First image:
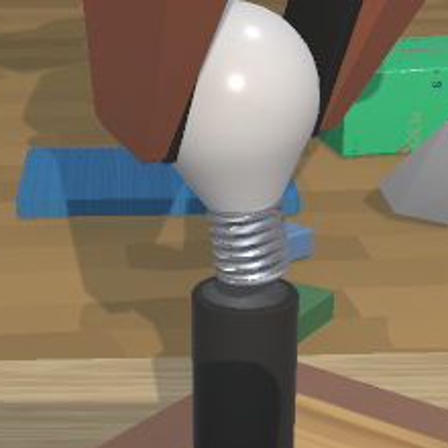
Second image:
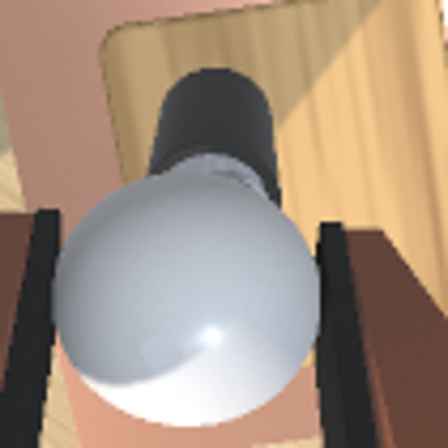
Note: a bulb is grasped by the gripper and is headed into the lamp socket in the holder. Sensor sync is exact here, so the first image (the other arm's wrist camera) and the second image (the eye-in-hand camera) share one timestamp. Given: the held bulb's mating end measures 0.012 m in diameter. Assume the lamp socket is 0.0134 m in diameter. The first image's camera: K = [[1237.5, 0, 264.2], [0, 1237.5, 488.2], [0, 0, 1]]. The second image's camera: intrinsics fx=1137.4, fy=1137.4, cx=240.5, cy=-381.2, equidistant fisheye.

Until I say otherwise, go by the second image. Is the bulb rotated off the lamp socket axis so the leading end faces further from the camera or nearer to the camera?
Further
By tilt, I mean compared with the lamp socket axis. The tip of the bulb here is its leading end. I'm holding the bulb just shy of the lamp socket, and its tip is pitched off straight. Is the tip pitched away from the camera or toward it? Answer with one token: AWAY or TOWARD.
AWAY
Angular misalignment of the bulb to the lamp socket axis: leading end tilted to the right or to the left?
Right
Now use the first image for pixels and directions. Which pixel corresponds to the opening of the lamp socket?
(245, 291)
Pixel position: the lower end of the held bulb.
(253, 270)
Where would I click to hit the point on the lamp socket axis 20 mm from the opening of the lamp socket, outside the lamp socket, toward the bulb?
(247, 163)
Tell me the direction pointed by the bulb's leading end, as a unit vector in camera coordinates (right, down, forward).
[0.11, 0.83, 0.55]
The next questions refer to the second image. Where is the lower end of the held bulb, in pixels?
(224, 214)
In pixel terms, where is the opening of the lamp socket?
(211, 205)
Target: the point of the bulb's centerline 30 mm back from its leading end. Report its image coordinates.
(181, 310)
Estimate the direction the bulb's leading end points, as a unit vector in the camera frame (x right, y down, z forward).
[0.12, 0.20, 0.97]
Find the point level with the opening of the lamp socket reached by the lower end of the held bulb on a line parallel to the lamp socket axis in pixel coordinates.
(224, 205)
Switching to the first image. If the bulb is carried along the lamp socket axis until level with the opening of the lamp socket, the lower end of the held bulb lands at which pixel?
(252, 288)
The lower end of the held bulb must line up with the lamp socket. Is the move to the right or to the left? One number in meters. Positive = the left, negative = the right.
+0.0011
